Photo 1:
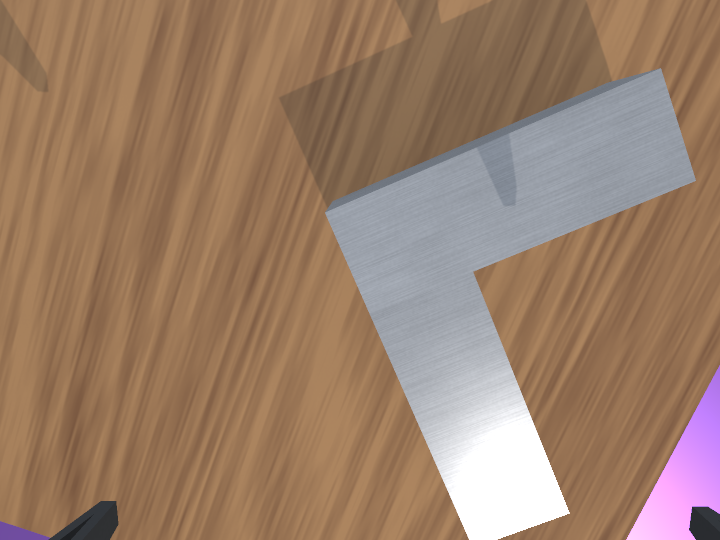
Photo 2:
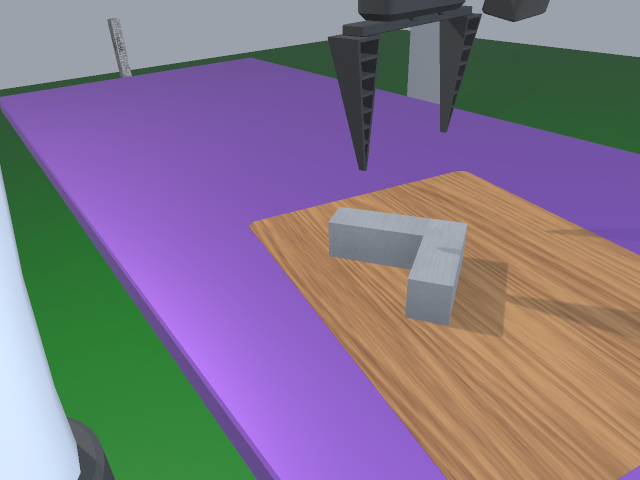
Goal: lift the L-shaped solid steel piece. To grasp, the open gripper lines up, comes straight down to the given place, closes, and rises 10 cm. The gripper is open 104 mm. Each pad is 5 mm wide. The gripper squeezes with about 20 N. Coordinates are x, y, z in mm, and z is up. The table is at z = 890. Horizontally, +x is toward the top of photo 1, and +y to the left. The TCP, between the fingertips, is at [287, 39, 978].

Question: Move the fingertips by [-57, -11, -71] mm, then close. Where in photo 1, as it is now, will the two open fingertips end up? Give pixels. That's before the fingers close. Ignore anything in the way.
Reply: [259, 536] and [585, 539]

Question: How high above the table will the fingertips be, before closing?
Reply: 17 mm

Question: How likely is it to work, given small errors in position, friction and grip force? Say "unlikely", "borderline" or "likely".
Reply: unlikely
